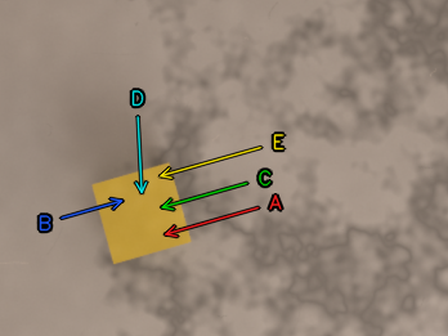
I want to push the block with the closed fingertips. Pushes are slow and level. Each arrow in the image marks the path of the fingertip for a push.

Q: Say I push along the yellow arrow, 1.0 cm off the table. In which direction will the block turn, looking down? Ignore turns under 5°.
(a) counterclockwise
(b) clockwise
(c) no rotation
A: a
